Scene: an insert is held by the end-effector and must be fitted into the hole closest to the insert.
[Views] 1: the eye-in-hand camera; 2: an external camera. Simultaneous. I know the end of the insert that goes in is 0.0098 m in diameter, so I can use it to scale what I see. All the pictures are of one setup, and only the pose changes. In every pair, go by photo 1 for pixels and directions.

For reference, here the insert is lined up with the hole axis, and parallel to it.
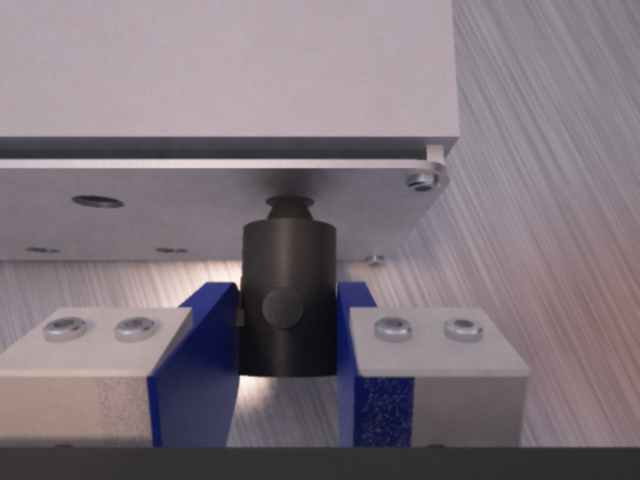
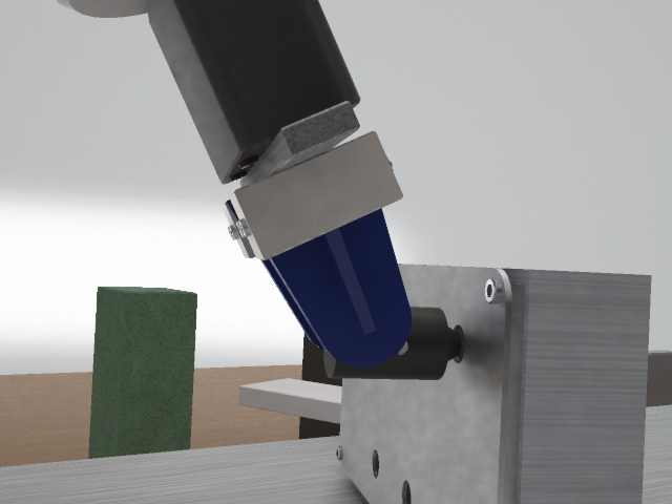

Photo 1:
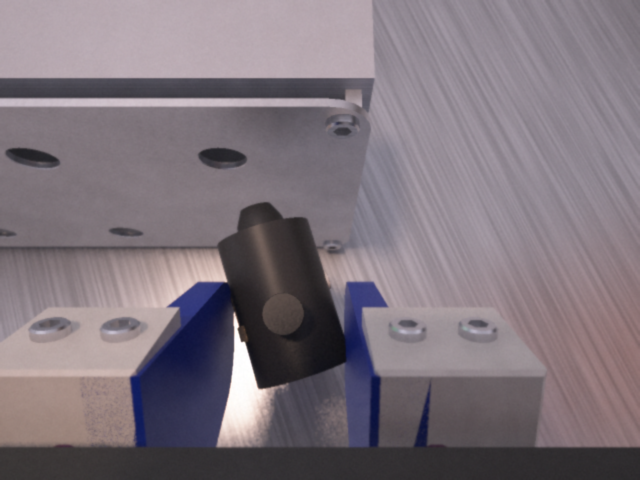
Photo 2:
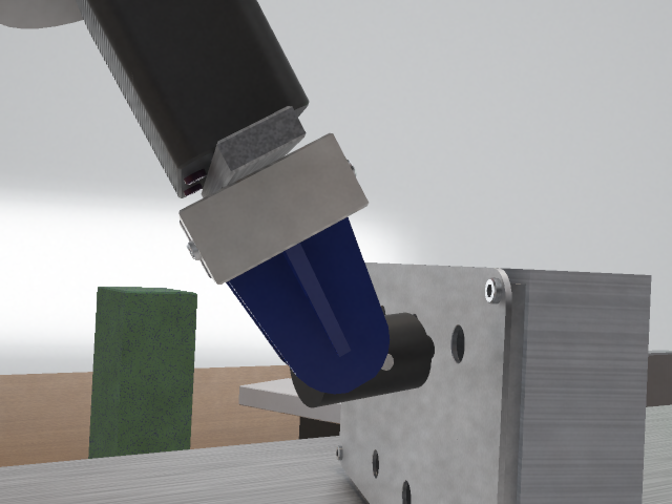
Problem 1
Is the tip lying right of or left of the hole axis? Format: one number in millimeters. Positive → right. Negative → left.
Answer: 7.3
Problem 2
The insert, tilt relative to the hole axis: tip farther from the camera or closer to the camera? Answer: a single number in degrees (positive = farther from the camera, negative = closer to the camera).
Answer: -4.1
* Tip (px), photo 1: [255, 207]
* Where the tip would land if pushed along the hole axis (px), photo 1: [257, 159]

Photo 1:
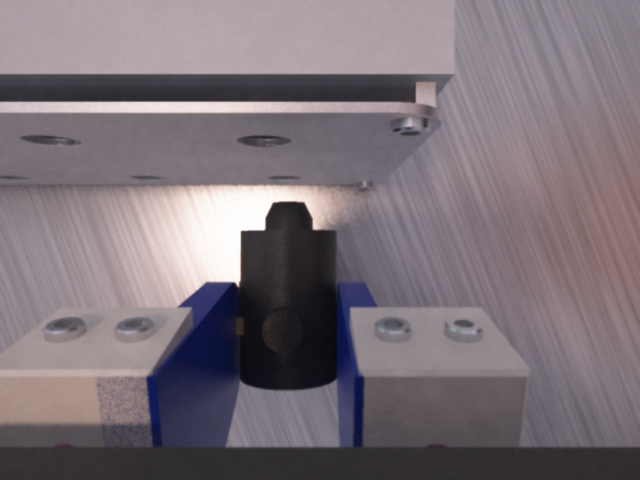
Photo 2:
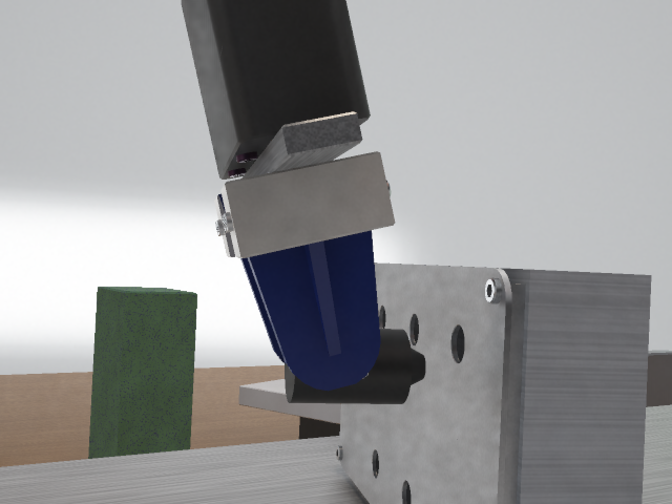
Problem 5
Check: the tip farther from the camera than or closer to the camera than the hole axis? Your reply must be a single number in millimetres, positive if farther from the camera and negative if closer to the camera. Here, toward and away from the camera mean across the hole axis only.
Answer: 5.4
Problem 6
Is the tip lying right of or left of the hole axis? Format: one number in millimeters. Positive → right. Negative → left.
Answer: 4.7
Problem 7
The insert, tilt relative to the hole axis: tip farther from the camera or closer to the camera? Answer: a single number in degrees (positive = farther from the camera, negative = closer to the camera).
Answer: 0.0
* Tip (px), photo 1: [288, 202]
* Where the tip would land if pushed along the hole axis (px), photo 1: [288, 147]

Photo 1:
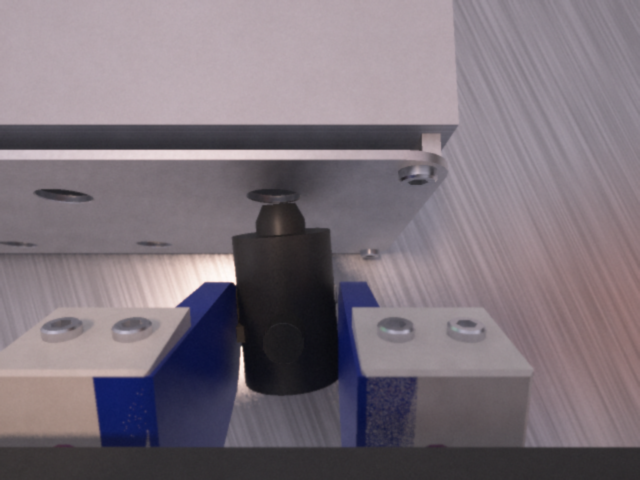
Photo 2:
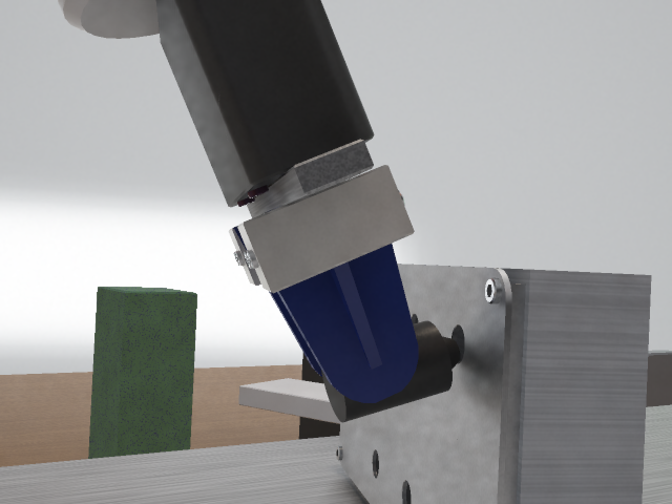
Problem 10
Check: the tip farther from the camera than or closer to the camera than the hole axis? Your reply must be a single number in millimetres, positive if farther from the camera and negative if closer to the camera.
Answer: 1.5
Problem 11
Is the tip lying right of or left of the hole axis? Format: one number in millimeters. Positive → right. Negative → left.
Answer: 1.0
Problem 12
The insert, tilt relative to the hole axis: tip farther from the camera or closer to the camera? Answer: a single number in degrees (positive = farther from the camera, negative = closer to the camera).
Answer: -15.4
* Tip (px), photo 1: [278, 204]
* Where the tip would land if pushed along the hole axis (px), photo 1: [278, 198]
